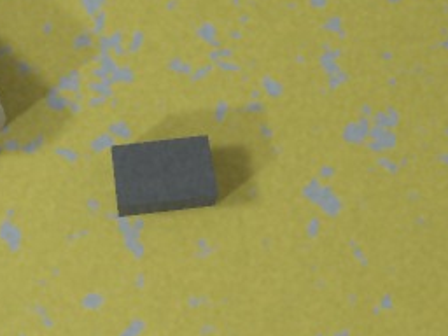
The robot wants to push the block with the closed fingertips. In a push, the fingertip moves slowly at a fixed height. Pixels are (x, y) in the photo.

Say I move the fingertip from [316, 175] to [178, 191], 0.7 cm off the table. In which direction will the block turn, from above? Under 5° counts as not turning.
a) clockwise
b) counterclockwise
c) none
a
